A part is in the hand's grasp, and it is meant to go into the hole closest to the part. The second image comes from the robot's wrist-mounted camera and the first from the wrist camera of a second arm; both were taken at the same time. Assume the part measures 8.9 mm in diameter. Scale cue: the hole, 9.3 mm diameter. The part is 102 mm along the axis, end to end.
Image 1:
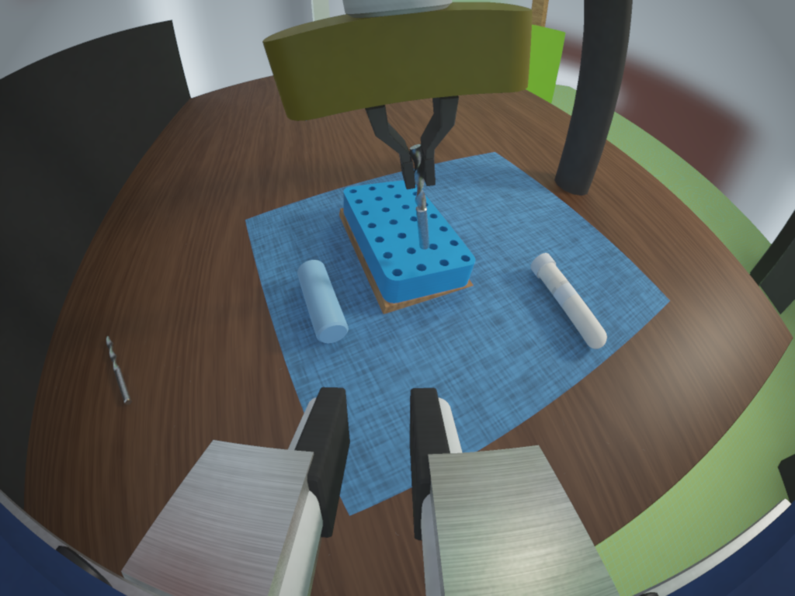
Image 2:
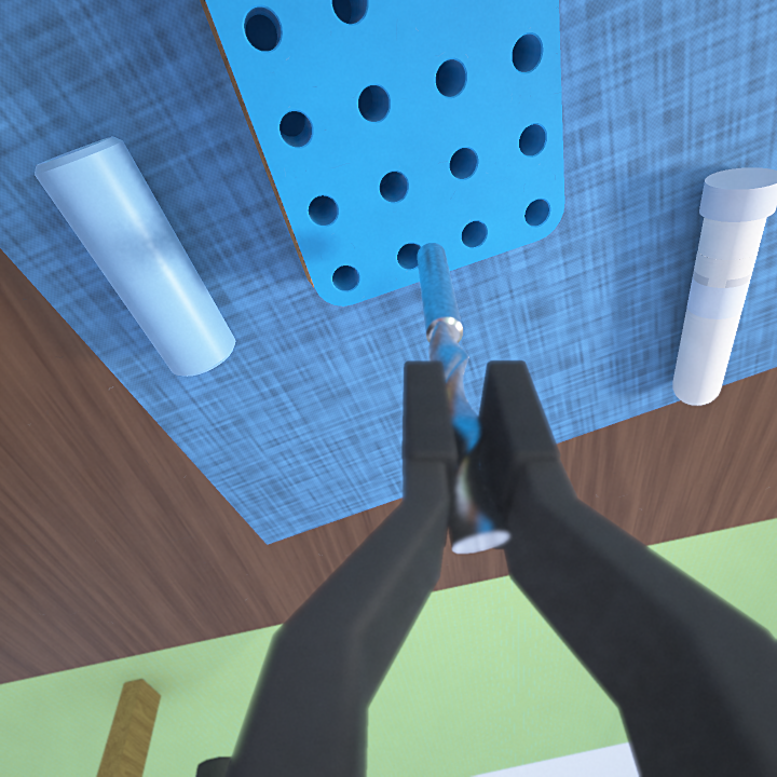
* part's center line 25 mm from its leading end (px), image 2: (437, 293)
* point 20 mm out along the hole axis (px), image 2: (426, 277)
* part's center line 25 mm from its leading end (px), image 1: (422, 226)
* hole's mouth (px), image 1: (421, 267)
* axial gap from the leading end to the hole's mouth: 19.0 mm
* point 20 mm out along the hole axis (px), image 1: (424, 250)
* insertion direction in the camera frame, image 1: [-0.09, 0.65, 0.75]
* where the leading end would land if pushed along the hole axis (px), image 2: (414, 237)

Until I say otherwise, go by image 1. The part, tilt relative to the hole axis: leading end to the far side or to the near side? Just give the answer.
far side

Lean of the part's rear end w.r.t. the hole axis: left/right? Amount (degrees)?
11° left

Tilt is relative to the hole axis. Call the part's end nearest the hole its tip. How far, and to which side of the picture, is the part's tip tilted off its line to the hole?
11° to the right
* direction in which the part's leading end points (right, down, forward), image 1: [0.12, 0.56, 0.82]
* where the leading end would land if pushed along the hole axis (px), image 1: (421, 262)
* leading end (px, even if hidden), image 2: (431, 255)
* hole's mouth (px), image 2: (410, 256)

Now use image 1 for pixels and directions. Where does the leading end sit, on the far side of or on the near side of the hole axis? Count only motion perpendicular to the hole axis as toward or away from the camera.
far side
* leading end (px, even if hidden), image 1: (424, 246)
